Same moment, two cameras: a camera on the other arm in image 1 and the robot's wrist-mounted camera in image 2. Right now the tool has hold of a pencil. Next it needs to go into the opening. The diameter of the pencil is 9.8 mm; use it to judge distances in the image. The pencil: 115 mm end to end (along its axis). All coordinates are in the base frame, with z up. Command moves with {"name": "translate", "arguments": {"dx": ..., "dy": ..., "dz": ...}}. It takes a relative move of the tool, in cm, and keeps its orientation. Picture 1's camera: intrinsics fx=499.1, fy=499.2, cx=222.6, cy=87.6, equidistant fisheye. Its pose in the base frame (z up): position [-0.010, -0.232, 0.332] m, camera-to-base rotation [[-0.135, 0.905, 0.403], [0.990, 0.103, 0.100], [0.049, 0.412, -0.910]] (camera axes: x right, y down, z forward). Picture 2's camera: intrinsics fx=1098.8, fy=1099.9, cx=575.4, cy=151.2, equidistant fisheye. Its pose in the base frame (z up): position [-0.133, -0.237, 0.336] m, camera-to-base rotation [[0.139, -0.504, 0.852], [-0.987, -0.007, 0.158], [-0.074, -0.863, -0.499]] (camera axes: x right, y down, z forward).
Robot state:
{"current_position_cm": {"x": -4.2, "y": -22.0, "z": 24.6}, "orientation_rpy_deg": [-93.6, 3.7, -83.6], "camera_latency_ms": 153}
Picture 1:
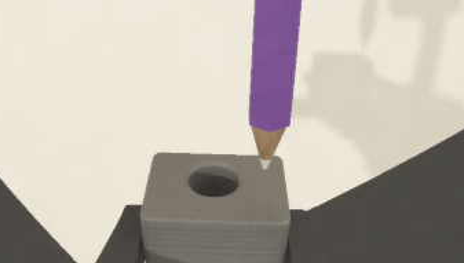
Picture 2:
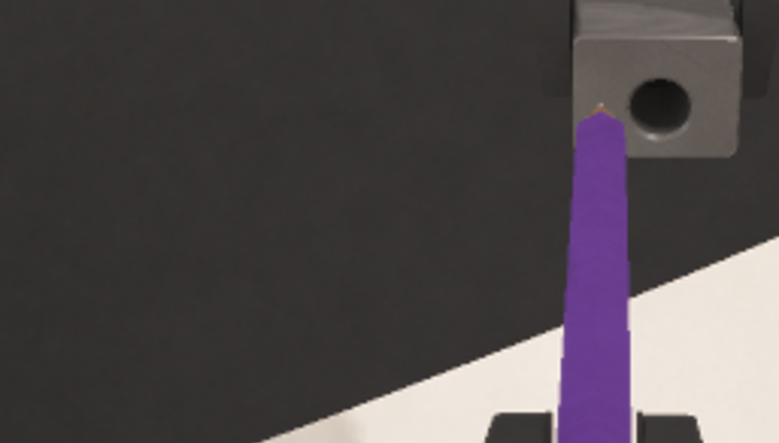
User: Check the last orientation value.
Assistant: [-93.6, 3.7, -83.6]
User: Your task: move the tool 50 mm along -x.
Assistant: {"name": "translate", "arguments": {"dx": -5.0, "dy": 0.0, "dz": 0.0}}
